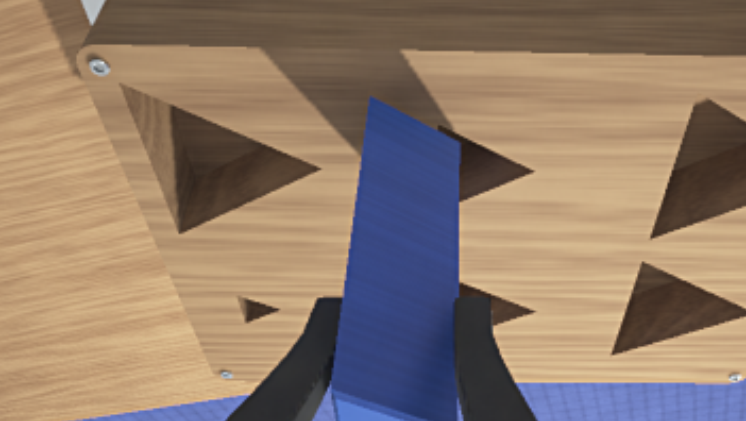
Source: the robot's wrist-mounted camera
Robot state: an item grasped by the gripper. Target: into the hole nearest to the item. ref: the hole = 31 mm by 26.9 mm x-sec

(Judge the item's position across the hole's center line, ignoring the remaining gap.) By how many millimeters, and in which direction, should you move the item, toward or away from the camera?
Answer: 11.7 mm away from the camera
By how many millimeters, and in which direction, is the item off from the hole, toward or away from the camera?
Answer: 11.7 mm toward the camera
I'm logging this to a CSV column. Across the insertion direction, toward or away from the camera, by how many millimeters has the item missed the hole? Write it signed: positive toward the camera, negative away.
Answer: 11.7
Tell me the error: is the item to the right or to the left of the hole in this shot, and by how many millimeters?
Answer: To the left, 18.3 millimeters
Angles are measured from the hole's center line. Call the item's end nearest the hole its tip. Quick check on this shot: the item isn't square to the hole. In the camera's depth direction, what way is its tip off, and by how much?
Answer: Away from the camera, 2°
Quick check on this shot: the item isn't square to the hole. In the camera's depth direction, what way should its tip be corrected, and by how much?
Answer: Toward the camera, 2°
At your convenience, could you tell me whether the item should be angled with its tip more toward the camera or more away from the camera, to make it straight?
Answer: Toward
